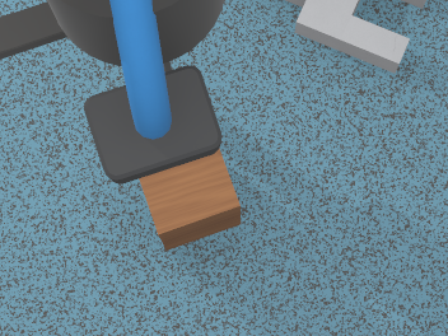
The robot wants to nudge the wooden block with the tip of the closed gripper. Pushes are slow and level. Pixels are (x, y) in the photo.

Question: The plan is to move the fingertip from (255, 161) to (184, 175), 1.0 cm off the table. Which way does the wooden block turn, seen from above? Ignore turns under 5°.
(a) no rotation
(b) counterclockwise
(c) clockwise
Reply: b
